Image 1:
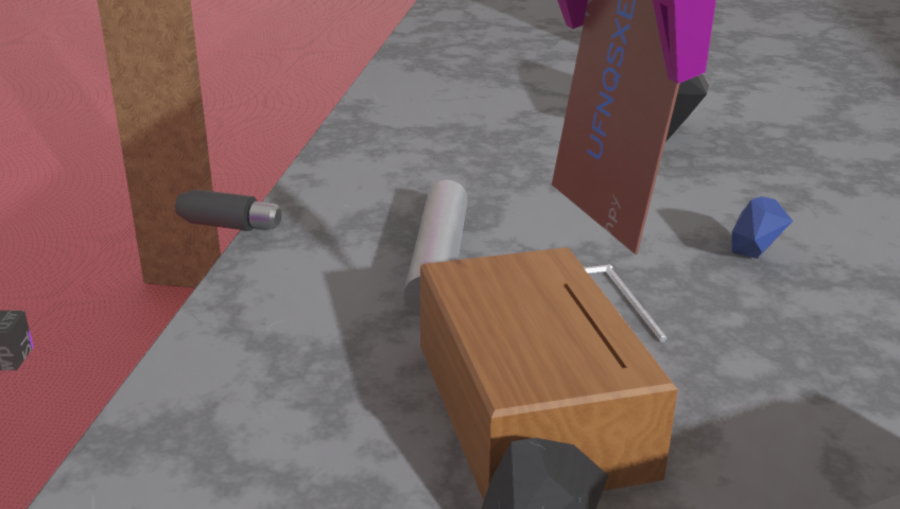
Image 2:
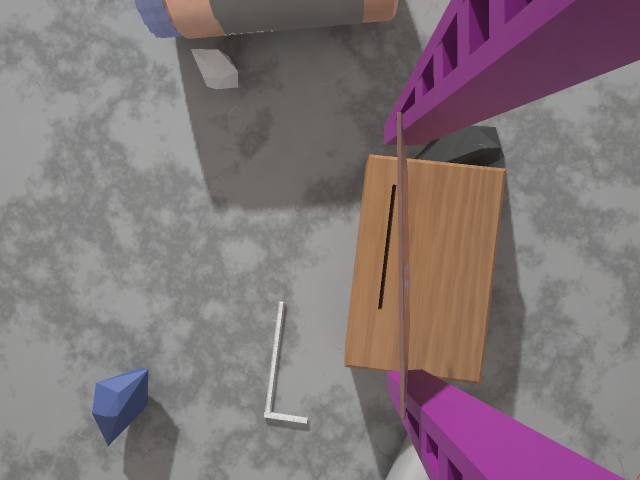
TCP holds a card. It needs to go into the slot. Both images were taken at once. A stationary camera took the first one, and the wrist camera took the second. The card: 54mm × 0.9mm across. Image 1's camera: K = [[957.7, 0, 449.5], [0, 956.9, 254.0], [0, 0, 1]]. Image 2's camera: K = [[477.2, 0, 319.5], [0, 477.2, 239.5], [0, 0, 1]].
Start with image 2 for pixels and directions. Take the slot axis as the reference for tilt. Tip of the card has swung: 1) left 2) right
2

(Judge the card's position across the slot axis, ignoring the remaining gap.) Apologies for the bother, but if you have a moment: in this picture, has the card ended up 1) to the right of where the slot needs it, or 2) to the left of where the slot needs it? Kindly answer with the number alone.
1

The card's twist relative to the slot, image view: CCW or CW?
CCW

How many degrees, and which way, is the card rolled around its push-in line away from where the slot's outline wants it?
7° counterclockwise.

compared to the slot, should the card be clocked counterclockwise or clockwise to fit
clockwise
